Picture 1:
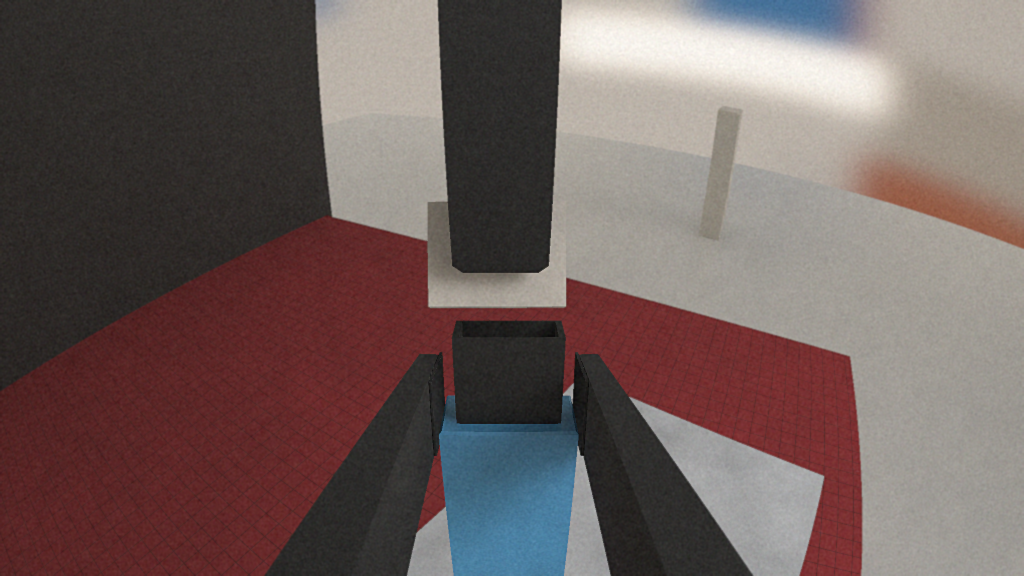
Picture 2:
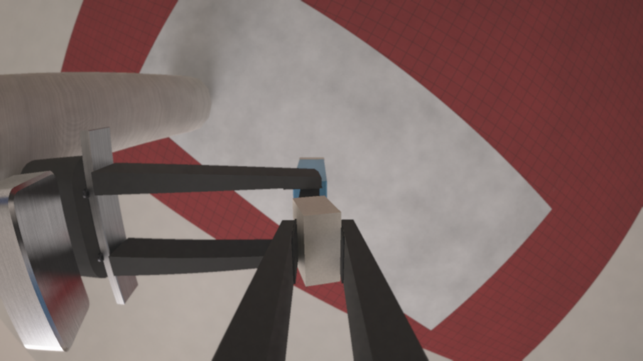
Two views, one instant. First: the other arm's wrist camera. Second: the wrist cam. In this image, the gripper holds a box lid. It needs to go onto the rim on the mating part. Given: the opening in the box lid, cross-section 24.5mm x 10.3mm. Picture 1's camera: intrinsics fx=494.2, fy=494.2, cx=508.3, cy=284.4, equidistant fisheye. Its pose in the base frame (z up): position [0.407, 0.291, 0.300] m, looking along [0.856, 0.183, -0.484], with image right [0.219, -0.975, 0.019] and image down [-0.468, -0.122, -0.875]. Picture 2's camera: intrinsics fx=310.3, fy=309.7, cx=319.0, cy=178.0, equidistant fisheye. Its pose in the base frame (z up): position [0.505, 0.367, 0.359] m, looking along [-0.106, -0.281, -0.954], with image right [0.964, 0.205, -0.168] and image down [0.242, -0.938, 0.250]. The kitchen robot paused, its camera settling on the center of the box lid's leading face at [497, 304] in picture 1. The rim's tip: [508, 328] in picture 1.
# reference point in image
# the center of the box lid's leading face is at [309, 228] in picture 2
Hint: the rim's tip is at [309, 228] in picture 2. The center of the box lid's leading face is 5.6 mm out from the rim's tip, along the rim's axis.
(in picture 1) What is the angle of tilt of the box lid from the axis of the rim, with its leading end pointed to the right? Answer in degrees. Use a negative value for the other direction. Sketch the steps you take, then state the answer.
Leading end at [497, 304]
10 mm back along its center line: [497, 256]
If it were straight, that would be at [497, 258]
The difference has a component of 0.1 px to the left
At about 4.88 px/mm, that's 0.1 / 4.88 = 0.0 mm
Its rear end leans asin(0.0 / 10) = 0° that way
Answer: 0
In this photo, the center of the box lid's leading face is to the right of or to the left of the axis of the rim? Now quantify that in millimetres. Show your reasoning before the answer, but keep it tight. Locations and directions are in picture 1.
Leading end at [497, 304], rim at [508, 328]
Gap along the axis ≈ 5.6 mm
Pushed straight on, it lands at [498, 328]
Its miss has a component of 10.7 px to the left
Scale that way ≈ 4.7 px/mm
Offset = 10.7 / 4.7 = 2.3 mm
Answer: left, 2.3 mm
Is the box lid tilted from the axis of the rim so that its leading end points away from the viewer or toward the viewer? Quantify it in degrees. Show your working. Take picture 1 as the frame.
If it were straight, the box lid would be seen about 69° from end-on
It's seen about 83° from end-on
Its rear end leans 83 - 69 = 14° away from the viewer, so its leading end points toward the viewer
Answer: toward, 14°
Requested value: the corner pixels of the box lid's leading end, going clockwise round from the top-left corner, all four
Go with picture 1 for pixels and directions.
[428, 308], [437, 301], [559, 300], [566, 307]
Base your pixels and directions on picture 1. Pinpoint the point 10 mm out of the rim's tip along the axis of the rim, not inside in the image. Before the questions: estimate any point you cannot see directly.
[508, 284]
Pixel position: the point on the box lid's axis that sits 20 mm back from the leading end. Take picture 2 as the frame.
[322, 249]
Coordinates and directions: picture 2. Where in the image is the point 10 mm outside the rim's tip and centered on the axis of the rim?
[308, 238]
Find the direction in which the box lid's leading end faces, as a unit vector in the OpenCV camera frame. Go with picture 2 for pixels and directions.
[-0.26, -0.22, 0.94]
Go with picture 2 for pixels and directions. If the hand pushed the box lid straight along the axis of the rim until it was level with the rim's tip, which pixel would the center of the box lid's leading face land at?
[309, 223]
